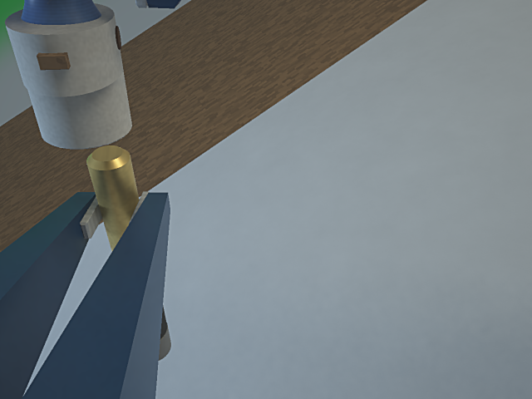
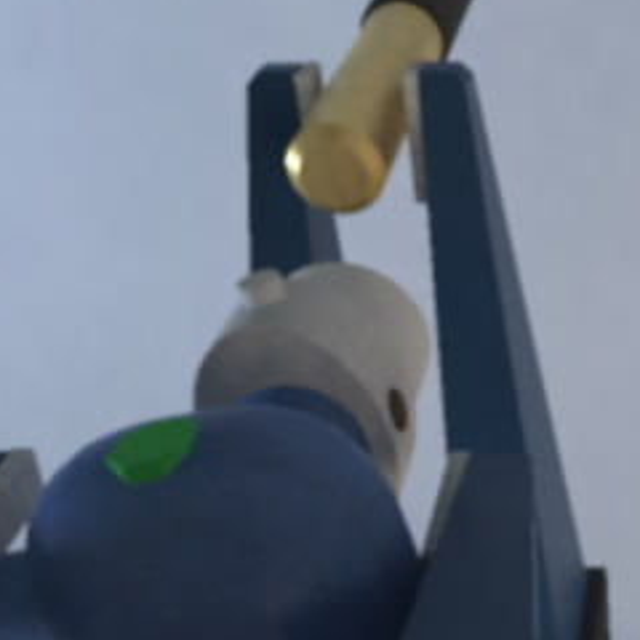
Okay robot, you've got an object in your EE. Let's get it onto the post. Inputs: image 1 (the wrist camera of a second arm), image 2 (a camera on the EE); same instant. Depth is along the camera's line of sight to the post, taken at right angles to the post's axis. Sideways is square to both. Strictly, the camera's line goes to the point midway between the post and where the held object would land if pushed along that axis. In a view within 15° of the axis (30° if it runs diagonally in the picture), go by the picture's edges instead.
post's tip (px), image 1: (107,153)
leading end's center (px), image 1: (88,129)
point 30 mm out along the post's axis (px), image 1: (74,19)
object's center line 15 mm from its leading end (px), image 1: (70,51)
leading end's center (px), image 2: (347,338)
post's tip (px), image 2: (333,175)
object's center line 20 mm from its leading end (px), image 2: (300,444)
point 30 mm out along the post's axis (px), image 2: (257,322)
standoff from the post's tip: 12.8 mm
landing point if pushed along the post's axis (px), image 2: (372,277)
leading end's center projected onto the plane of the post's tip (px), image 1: (102,182)
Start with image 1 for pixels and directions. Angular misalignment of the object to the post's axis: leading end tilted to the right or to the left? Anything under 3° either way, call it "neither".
neither
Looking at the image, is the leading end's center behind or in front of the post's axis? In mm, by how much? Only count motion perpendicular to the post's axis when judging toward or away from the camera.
in front, 11.5 mm
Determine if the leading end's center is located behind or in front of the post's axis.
in front
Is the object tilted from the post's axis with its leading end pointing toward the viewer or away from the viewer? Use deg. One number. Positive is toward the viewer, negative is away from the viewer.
3
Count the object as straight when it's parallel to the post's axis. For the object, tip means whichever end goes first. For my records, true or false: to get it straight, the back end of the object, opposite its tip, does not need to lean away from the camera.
True
